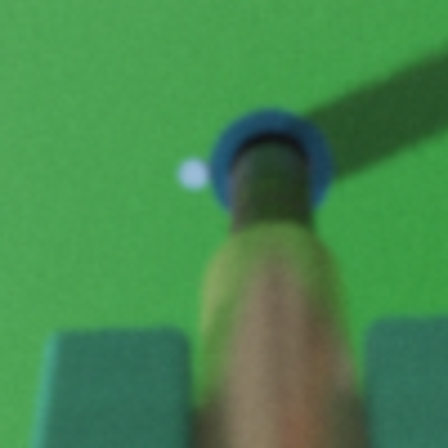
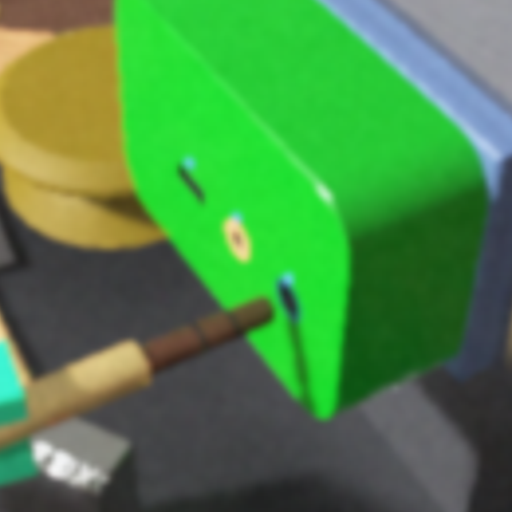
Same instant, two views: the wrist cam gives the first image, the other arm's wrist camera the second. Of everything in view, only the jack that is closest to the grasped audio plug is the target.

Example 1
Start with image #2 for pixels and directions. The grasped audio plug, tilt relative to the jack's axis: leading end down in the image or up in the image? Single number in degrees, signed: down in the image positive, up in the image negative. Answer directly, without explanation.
0
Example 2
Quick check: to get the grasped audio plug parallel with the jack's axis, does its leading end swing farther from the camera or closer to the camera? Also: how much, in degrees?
0°
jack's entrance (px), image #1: x=270, y=170
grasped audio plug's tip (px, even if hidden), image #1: x=271, y=182
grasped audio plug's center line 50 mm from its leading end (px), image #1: x=279, y=391
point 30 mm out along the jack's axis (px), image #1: x=274, y=274
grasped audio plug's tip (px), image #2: x=270, y=307
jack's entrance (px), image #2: x=288, y=300
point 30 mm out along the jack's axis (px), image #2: x=158, y=355
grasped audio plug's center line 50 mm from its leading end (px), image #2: x=46, y=402
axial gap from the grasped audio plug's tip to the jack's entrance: 4.2 mm
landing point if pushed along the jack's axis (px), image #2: x=288, y=300
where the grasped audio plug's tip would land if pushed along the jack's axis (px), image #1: x=270, y=170
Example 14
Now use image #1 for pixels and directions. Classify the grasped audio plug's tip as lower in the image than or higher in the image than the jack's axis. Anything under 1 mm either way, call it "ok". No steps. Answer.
ok
